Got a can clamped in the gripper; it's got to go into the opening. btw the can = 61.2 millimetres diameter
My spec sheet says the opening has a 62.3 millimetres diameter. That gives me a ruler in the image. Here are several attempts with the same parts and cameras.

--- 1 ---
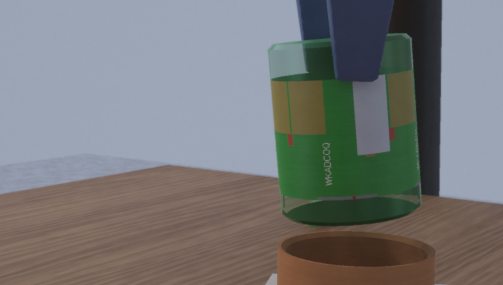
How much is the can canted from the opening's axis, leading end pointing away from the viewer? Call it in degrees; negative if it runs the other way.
2

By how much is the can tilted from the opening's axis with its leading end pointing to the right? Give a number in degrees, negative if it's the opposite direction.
6

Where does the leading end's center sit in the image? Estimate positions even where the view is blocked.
[351, 210]

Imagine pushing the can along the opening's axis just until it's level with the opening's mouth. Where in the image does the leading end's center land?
[350, 247]

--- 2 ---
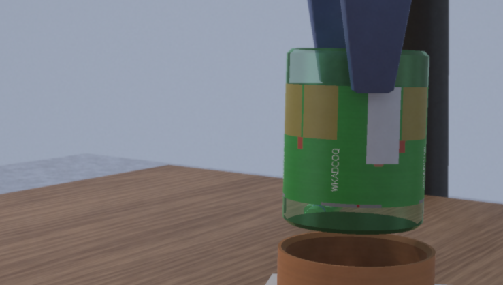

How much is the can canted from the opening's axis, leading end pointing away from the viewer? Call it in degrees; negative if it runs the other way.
-2

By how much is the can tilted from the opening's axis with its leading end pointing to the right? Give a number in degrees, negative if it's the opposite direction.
0

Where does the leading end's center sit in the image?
[352, 222]

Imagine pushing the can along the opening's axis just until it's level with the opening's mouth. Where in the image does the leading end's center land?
[351, 248]

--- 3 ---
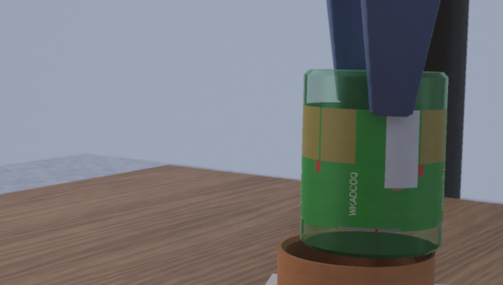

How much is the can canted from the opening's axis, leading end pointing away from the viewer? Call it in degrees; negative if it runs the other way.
-1

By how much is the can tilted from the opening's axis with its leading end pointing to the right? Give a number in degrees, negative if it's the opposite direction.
0

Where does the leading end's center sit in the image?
[370, 243]

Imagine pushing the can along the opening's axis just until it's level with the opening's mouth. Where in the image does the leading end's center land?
[370, 250]

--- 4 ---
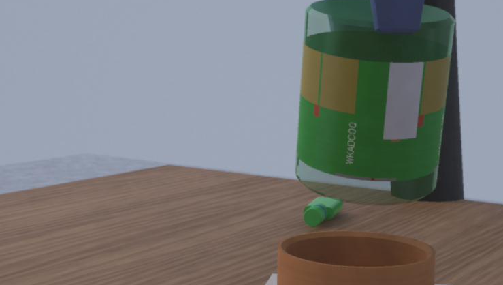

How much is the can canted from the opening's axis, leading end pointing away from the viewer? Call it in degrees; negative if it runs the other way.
11

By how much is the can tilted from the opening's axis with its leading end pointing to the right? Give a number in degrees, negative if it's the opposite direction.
-3

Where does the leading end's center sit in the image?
[364, 180]

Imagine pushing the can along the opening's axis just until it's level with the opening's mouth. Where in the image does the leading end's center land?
[362, 247]
